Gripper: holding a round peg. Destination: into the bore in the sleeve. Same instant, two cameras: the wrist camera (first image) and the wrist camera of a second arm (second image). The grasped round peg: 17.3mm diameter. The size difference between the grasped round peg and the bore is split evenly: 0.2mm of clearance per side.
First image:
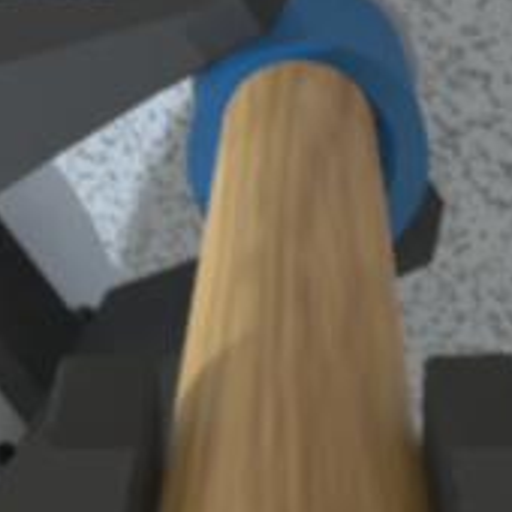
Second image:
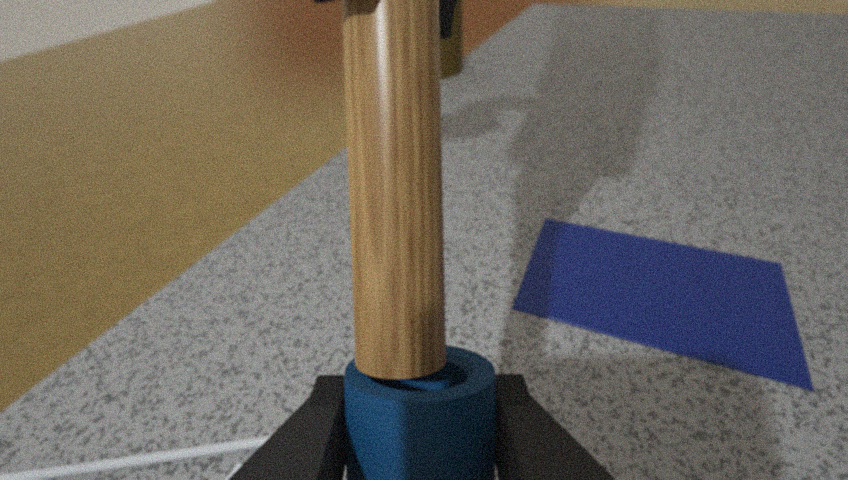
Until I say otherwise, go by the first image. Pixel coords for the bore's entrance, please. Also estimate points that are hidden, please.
(307, 159)
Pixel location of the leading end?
(298, 133)
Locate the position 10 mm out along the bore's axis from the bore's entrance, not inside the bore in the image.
(309, 194)
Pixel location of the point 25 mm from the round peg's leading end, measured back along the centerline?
(297, 226)
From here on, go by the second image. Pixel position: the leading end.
(400, 360)
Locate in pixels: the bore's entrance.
(419, 367)
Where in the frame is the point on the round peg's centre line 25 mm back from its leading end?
(397, 229)
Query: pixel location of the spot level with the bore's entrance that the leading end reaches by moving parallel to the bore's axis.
(400, 365)
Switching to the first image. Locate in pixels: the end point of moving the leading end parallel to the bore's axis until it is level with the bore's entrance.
(298, 129)
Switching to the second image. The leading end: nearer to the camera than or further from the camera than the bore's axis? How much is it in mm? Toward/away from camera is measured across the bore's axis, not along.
1.2 mm further
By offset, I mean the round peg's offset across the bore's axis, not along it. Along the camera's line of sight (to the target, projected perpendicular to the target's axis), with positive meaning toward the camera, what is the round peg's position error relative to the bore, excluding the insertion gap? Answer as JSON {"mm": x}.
{"mm": -1.2}
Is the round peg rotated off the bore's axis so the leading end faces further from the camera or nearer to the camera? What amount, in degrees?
0°
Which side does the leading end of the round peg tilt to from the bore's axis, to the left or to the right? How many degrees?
1° right
